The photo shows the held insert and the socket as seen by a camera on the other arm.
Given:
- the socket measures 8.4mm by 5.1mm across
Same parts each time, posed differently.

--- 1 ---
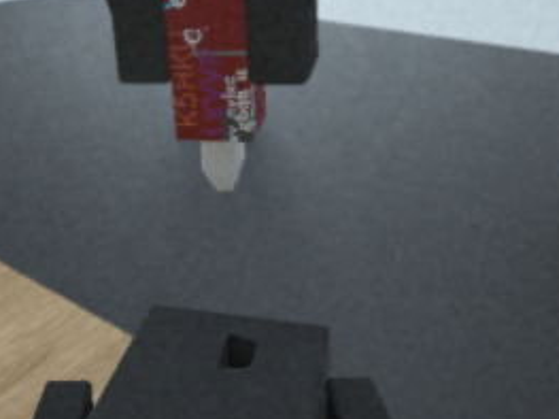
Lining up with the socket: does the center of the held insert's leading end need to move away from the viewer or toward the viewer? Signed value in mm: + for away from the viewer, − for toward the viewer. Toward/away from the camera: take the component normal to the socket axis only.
0
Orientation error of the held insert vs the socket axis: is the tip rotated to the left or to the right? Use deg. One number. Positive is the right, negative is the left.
0
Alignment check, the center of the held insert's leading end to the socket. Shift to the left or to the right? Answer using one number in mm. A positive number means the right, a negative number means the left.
0

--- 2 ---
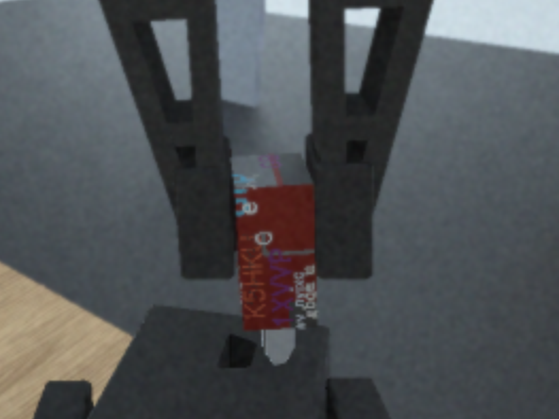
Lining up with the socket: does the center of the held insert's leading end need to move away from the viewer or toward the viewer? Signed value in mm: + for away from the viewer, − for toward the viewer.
1
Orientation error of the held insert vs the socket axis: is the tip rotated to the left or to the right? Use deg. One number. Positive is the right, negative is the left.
0
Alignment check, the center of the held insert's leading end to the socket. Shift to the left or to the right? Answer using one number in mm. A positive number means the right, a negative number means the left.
-6

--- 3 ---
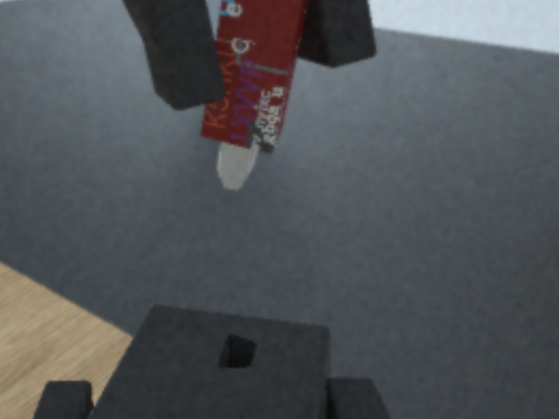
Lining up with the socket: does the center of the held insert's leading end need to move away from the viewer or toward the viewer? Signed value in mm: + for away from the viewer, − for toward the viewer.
-5
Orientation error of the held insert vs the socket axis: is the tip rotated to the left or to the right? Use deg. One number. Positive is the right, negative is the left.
-12
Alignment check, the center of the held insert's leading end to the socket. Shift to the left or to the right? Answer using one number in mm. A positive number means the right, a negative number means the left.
-1

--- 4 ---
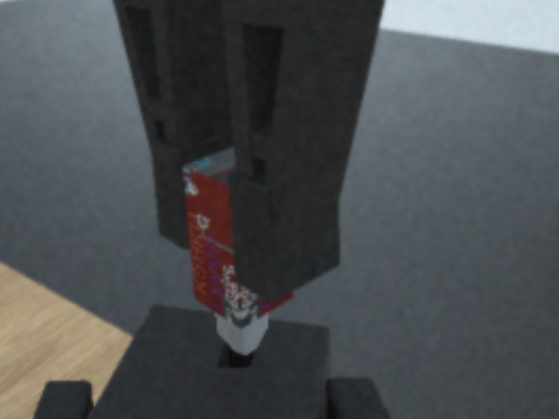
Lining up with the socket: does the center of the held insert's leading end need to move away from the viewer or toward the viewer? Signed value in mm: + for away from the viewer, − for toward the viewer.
0
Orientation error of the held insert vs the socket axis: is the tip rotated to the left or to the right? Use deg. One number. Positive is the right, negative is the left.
0
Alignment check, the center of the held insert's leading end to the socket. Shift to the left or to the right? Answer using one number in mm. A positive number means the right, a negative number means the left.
-1

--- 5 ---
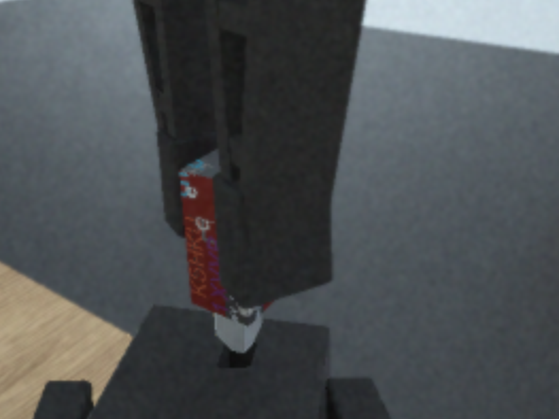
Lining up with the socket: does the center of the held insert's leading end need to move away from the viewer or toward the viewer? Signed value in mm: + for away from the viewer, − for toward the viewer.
-1
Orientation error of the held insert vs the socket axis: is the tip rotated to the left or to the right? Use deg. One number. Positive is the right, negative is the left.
0
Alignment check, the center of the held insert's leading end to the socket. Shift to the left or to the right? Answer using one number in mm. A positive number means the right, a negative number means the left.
-1

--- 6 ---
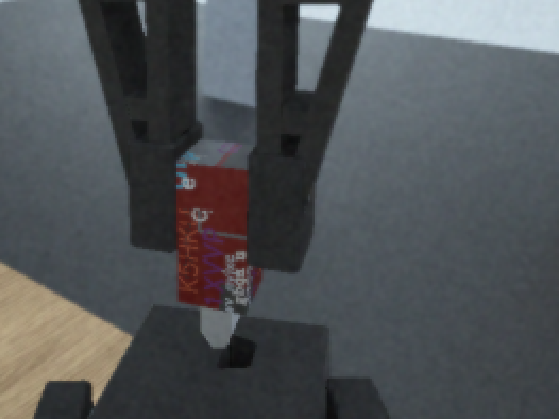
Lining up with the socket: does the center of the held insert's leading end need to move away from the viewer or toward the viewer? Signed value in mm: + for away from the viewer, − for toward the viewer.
-1
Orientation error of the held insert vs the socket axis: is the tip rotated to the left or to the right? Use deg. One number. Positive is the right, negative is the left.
-4
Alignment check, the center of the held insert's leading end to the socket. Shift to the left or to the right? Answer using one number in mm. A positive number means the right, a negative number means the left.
3

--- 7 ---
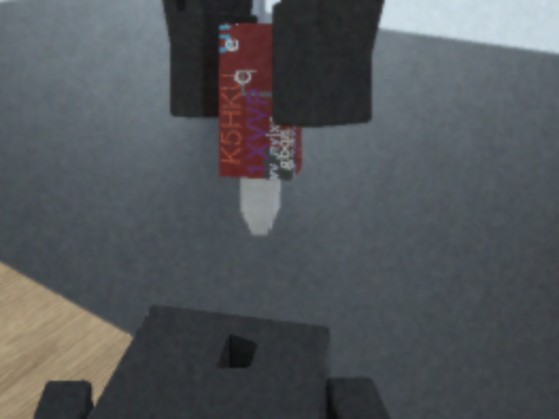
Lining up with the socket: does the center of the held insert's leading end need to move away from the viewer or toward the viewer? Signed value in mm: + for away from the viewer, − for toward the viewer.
-2
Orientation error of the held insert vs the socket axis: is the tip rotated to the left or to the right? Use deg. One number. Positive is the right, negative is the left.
-4
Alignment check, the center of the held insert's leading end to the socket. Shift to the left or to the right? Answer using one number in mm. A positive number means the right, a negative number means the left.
-5

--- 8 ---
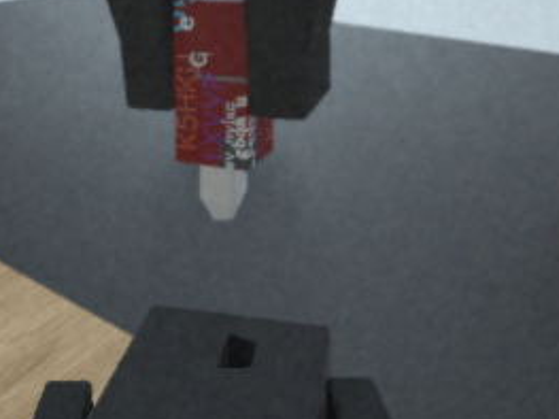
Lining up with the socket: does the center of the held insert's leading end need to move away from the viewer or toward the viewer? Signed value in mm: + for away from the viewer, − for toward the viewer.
2
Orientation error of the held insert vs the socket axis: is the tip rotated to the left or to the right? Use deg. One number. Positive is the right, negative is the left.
-4
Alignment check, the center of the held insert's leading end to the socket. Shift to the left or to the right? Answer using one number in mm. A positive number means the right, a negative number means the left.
1
